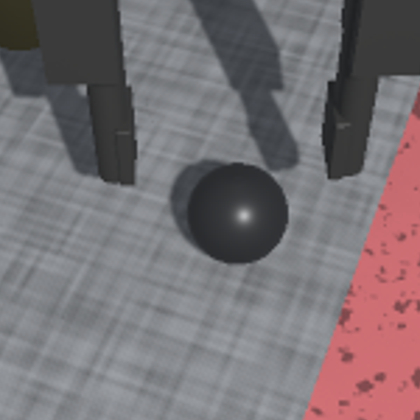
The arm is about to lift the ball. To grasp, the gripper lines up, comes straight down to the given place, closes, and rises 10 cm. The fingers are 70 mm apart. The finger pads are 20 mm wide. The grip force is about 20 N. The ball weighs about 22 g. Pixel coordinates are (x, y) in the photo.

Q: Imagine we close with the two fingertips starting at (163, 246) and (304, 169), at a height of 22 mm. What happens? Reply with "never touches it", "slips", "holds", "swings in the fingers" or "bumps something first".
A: holds
